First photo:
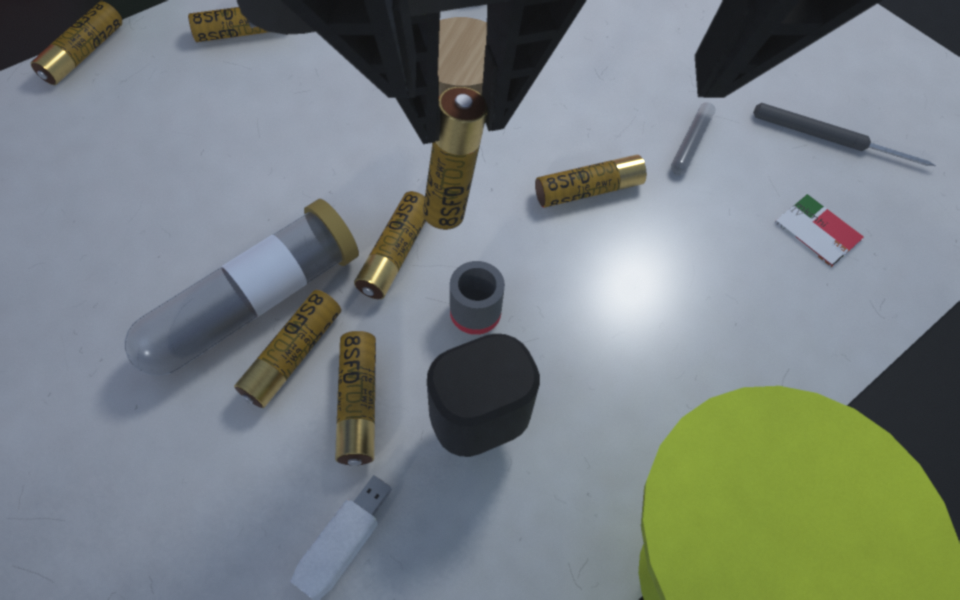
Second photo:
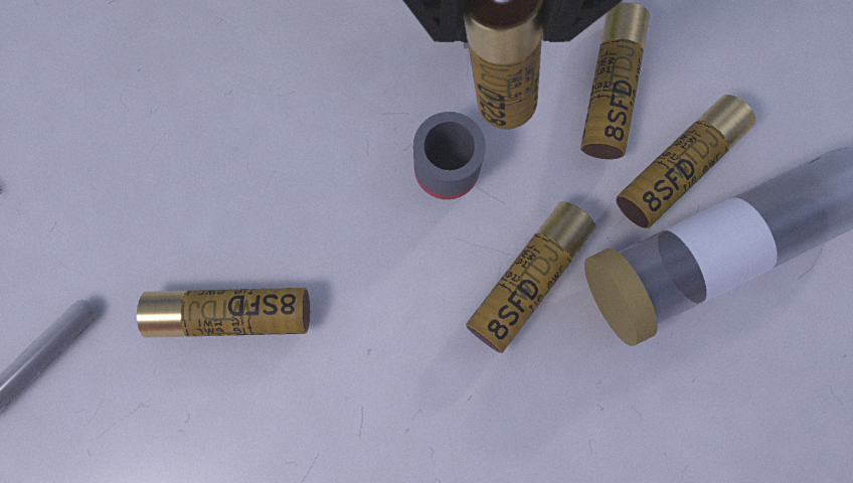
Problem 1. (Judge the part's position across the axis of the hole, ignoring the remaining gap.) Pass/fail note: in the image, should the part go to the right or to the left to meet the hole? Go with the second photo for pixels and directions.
To the left

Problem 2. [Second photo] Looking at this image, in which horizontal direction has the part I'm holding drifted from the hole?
To the right.

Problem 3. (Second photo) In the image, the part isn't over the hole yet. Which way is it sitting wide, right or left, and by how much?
Right, 12.8 mm

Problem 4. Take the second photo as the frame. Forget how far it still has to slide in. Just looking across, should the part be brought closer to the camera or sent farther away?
farther away

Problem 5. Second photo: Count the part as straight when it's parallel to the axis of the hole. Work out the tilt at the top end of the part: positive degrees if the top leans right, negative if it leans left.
-7°

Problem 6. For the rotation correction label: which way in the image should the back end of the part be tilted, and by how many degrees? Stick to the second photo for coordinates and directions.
Right, 7°

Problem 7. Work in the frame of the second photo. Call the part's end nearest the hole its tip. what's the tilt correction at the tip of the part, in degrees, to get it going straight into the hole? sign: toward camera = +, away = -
+2°
